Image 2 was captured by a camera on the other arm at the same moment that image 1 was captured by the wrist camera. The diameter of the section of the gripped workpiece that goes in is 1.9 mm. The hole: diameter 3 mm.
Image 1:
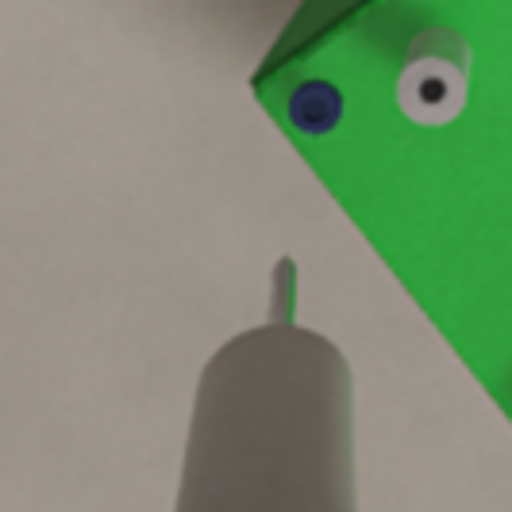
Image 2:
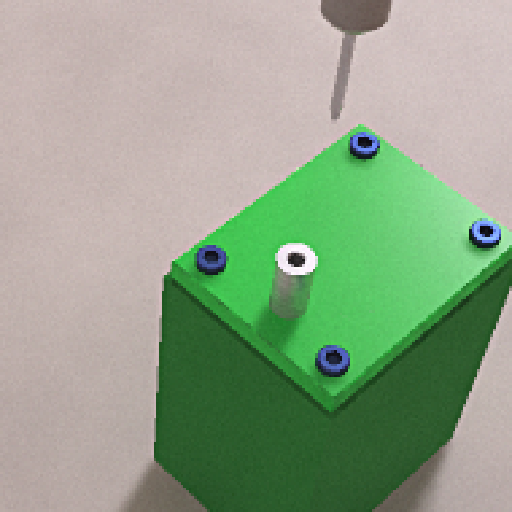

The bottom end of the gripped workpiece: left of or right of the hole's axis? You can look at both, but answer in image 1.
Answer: left
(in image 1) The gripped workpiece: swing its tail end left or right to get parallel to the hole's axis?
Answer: left
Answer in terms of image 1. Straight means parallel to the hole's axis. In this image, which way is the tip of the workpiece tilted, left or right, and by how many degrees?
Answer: Left, 8 degrees
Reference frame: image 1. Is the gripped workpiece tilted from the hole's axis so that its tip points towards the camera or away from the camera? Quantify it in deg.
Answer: 0°
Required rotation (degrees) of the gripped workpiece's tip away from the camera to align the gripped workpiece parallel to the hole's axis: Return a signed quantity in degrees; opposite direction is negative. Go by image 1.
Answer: 0
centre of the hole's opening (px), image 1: (431, 91)
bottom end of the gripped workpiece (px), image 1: (286, 255)
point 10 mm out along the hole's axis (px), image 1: (425, 120)
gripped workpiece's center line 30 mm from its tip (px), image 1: (268, 490)
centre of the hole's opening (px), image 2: (296, 259)
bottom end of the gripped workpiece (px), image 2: (333, 122)
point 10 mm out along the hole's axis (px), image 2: (302, 224)
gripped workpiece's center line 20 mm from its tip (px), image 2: (354, 13)
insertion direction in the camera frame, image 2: [-0.02, 0.59, 0.80]
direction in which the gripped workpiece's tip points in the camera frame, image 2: [-0.05, 0.70, 0.72]
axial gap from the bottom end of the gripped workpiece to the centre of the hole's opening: 45.0 mm
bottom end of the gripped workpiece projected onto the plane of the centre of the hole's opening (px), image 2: (301, 295)
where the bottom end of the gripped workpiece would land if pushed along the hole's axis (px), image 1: (355, 86)
